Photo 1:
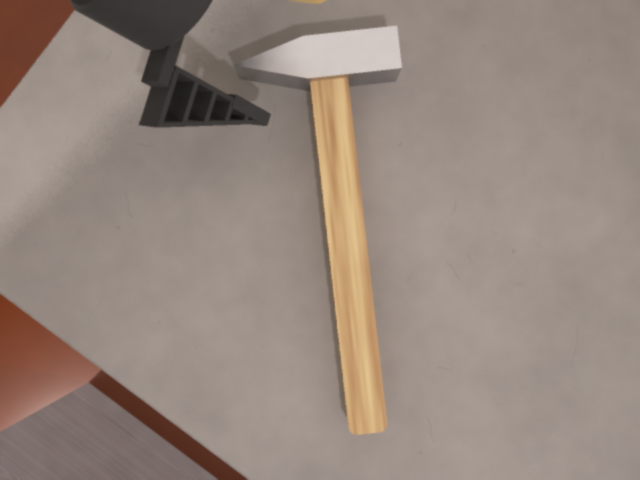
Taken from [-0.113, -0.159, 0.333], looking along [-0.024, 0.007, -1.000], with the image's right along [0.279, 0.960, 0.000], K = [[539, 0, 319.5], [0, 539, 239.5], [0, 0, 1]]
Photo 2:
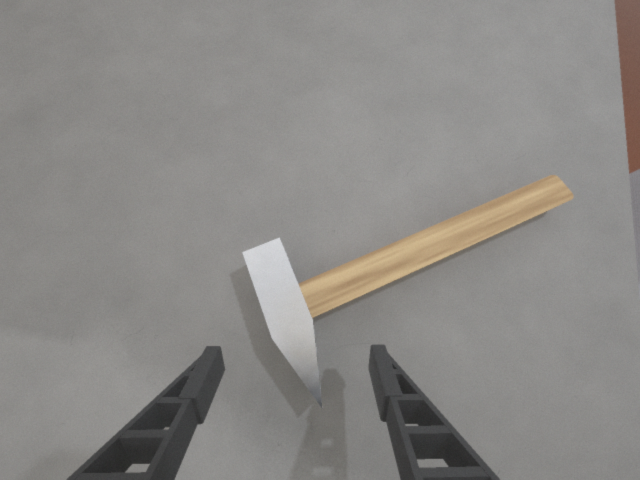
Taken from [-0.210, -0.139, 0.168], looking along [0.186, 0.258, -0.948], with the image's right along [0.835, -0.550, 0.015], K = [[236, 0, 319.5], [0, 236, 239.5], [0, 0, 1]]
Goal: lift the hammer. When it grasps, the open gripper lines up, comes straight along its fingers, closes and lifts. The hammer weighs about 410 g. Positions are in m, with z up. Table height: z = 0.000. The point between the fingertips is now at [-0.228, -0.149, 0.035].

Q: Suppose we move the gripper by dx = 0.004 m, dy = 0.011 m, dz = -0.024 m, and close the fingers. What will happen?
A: It's held firmly, and lifts cleanly.

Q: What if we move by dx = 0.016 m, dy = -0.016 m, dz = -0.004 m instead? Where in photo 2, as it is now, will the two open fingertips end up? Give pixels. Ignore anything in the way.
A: [268, 365] and [410, 363]

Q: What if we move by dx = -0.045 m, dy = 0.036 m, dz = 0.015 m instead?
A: [82, 350] and [248, 349]
